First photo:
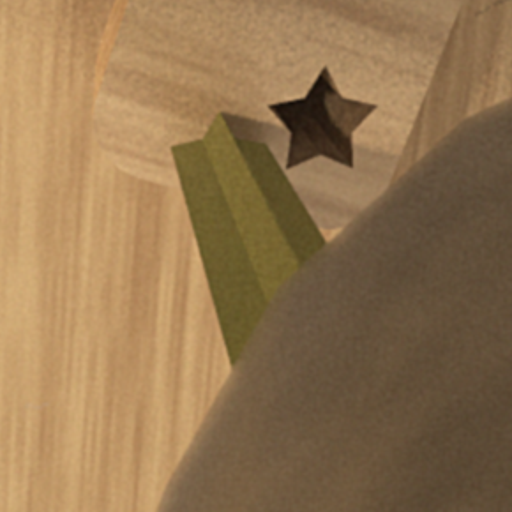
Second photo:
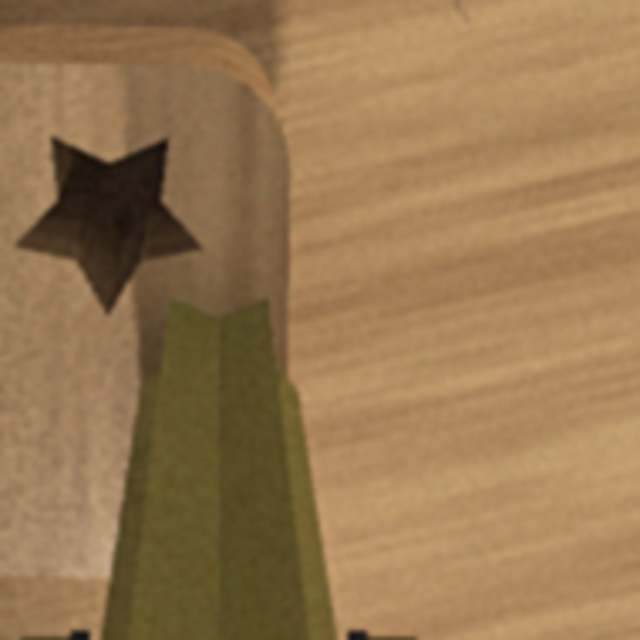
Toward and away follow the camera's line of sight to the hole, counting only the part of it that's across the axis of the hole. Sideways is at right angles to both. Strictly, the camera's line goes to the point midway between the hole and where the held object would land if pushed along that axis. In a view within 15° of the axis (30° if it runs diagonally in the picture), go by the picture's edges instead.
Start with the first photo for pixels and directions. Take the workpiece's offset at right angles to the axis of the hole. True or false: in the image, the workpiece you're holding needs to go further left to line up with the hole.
False
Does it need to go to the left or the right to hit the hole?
right
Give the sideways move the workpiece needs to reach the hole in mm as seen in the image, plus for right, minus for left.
+20.0 mm
